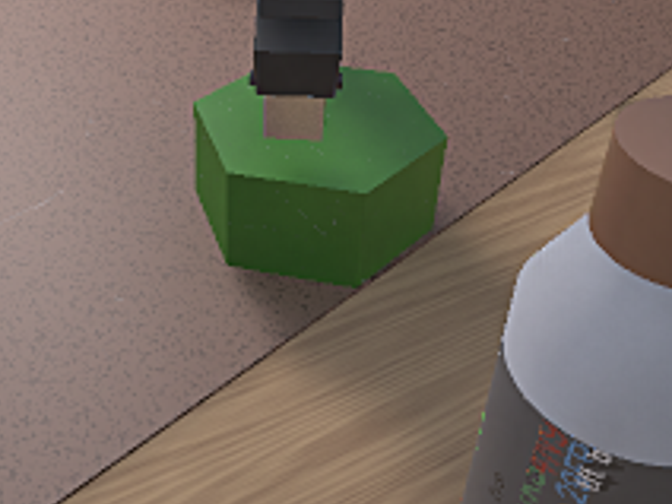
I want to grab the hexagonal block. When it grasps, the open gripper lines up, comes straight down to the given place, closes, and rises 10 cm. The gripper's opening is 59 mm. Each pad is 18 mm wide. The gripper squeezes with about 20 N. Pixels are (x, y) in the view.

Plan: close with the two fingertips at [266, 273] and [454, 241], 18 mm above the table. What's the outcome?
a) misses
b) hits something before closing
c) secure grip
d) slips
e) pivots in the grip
d
